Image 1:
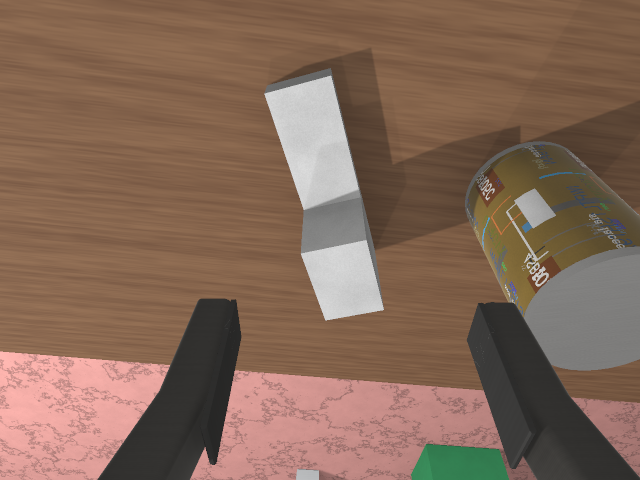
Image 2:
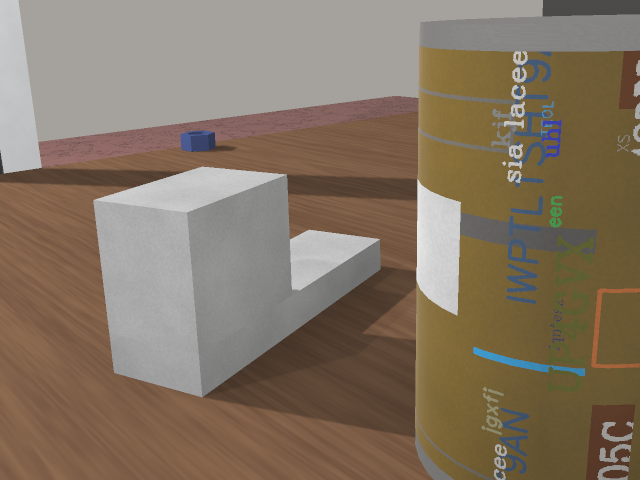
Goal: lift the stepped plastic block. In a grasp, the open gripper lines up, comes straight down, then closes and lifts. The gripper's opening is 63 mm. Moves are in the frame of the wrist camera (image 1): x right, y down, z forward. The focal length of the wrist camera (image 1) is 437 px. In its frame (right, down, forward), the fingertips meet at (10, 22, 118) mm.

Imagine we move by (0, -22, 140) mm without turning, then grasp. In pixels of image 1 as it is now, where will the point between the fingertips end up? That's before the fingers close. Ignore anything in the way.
(336, 239)

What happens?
It's held firmly, and lifts cleanly.

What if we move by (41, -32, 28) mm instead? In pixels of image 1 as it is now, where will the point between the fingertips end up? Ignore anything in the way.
(472, 207)

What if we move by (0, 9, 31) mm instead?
(348, 330)

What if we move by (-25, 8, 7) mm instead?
(265, 344)
